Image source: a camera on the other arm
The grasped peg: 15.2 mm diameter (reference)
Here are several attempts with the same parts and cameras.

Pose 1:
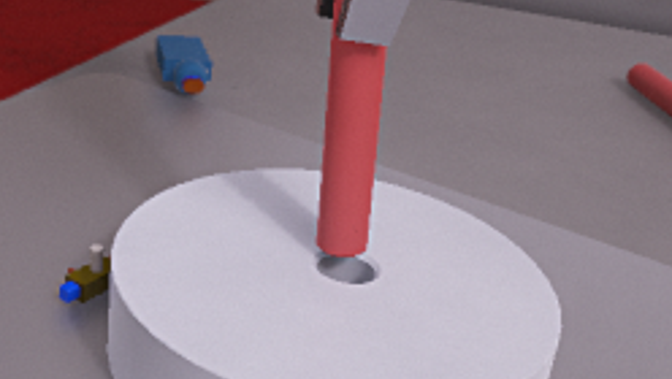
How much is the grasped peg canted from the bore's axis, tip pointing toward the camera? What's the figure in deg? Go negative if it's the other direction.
3
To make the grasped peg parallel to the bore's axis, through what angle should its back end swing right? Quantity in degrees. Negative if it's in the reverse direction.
3
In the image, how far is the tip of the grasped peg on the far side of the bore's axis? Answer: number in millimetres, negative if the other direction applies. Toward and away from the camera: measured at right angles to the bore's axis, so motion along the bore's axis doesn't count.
5
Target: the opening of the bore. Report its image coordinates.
(346, 265)

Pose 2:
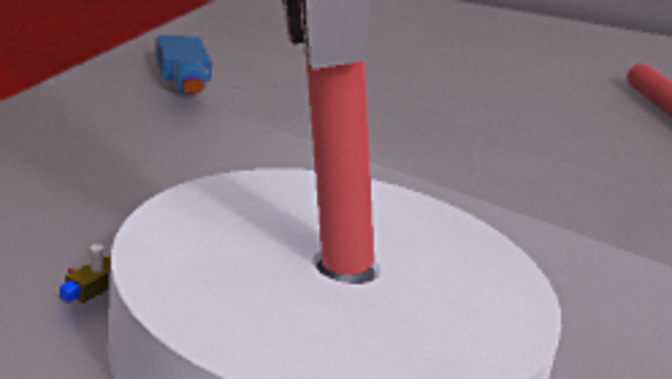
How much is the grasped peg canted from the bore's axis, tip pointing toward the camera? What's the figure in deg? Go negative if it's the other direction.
-4
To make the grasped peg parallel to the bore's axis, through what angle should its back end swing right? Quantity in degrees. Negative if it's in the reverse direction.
11
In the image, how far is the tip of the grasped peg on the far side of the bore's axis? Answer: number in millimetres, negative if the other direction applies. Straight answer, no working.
-2
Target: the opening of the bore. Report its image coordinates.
(346, 265)

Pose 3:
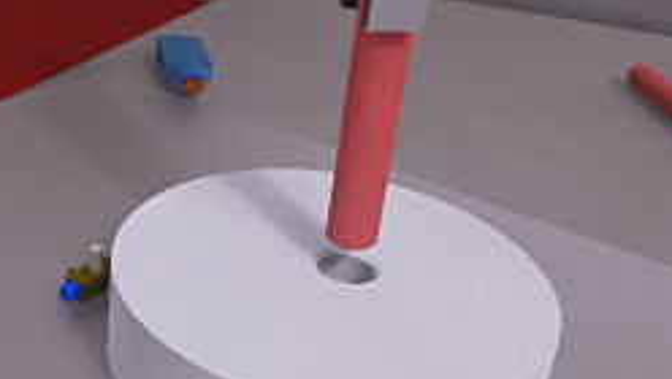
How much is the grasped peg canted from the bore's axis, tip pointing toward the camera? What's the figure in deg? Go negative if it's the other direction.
0
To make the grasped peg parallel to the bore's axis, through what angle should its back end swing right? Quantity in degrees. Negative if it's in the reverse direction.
0
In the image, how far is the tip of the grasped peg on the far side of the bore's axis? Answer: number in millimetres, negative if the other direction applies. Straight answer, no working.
0
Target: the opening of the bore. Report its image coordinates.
(346, 265)

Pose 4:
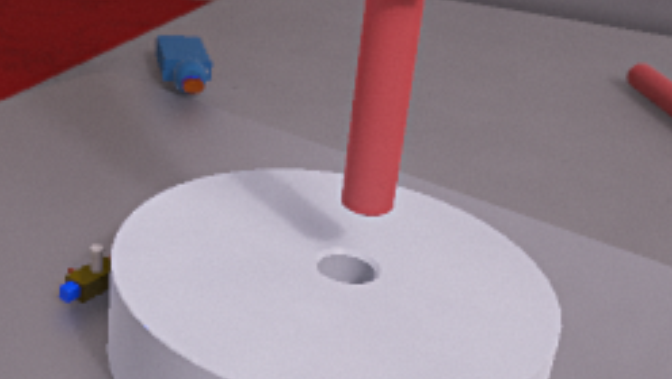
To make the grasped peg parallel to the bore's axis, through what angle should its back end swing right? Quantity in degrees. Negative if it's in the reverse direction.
1
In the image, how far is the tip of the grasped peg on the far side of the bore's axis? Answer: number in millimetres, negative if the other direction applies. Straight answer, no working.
4
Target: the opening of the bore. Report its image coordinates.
(346, 265)

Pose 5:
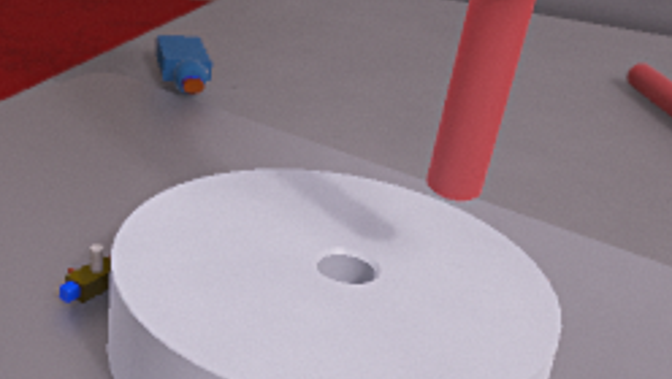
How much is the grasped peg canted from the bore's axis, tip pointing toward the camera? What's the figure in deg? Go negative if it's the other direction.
-6
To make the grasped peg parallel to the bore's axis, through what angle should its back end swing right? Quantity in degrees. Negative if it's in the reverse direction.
-2
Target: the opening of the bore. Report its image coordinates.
(346, 265)

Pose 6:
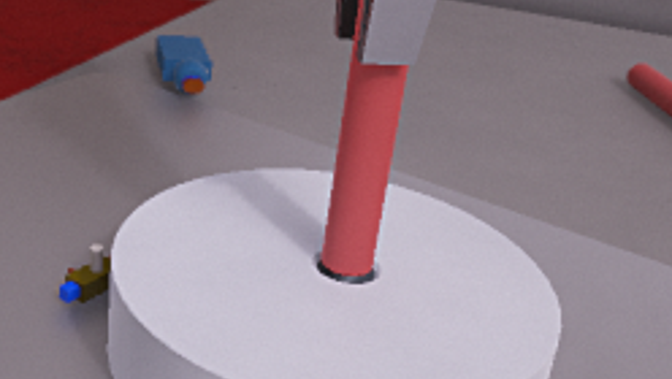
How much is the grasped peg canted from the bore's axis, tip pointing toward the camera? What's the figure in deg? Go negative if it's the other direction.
0
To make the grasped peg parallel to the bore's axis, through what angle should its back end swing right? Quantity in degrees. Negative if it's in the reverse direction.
0
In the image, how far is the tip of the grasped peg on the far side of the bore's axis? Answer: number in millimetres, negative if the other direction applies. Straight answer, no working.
0
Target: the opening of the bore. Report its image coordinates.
(346, 265)

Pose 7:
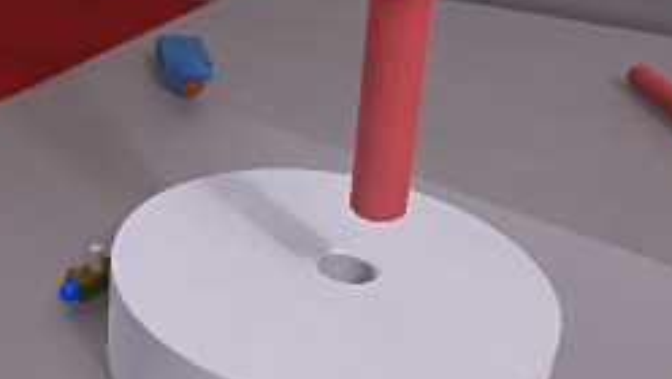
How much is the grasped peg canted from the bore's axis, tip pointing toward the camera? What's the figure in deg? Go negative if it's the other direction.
-2
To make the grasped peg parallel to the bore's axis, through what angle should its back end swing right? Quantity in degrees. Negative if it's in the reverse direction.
3
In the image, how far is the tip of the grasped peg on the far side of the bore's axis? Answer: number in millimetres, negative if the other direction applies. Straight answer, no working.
-13
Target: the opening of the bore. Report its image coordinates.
(346, 265)

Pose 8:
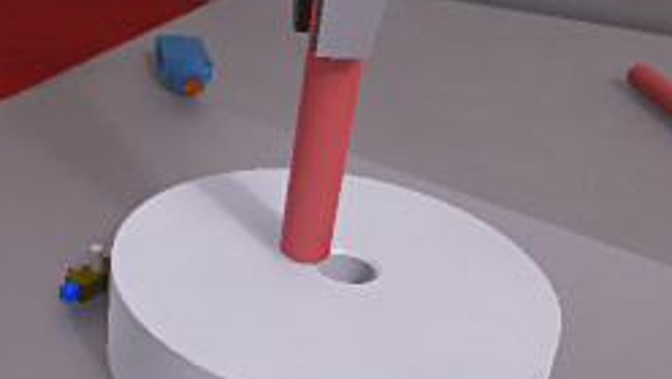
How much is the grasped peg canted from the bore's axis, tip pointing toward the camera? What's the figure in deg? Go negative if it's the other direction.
-3
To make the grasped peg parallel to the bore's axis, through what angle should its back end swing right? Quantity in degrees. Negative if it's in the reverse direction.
-1
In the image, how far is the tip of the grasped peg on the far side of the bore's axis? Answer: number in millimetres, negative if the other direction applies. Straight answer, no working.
1
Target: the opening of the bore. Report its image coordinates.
(346, 265)
